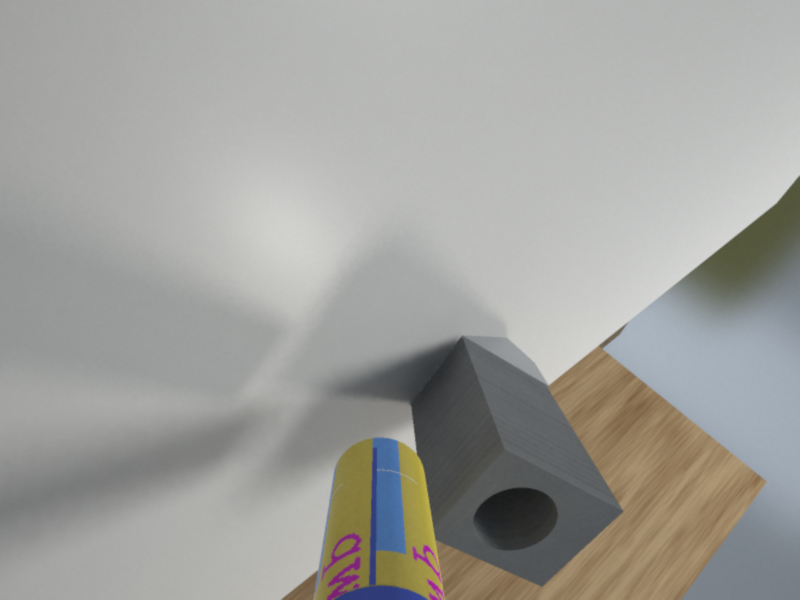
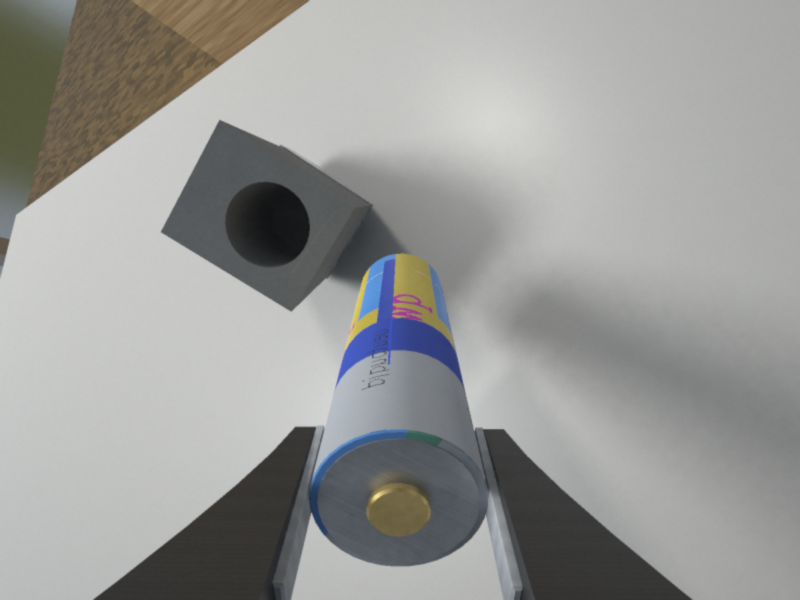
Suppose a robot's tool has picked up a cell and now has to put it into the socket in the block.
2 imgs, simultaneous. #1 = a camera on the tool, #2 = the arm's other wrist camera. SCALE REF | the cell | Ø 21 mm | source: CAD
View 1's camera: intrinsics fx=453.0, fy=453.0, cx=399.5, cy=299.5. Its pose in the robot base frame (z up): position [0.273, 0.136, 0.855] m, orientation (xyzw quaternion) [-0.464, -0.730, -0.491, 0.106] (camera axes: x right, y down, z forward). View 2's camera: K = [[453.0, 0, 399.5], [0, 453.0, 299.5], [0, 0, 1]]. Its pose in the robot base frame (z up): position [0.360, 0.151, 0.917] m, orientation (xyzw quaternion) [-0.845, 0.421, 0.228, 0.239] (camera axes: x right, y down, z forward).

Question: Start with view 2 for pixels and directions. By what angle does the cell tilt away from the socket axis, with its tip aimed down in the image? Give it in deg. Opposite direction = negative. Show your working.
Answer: Tip at (401, 292)
50 mm back along its center line: (399, 404)
If it were straight, that would be at (398, 356)
The difference has a component of 50.1 px down in the image
At about 6.07 px/mm, that's 50.1 / 6.07 = 8.3 mm
Its rear end leans asin(8.3 / 50) = 10° that way, so its tip points up in the image
Final answer: -10

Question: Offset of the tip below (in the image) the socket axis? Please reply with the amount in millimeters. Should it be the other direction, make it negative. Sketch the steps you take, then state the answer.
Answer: Tip at (401, 292), socket at (267, 225)
Gap along the axis ≈ 1.7 mm
Pushed straight in, it lands at (401, 290)
Its miss has a component of 65.3 px down in the image
Scale that way ≈ 3.83 px/mm
Offset = 65.3 / 3.83 = 17.0 mm
Final answer: 17.0

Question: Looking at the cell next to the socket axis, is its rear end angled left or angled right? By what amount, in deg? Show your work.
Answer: Tip at (401, 292)
50 mm back along its center line: (399, 404)
If it were straight, that would be at (398, 356)
The difference has a component of 1.0 px right
At about 6.46 px/mm, that's 1.0 / 6.46 = 0.2 mm
Its rear end leans asin(0.2 / 50) = 0° that way
Final answer: 0 degrees

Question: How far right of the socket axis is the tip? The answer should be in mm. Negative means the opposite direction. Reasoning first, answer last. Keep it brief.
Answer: Tip at (401, 292), socket at (267, 225)
Gap along the axis ≈ 1.7 mm
Pushed straight in, it lands at (401, 290)
Its miss has a component of 131.6 px right
Scale that way ≈ 3.84 px/mm
Offset = 131.6 / 3.84 = 34.3 mm
Final answer: 34.3
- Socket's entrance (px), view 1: (515, 520)
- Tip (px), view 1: (379, 477)
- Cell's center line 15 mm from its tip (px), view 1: (379, 523)
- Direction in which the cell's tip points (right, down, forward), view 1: [-0.04, -0.23, 0.97]
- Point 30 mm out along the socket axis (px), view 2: (221, 233)
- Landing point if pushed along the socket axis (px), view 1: (379, 471)
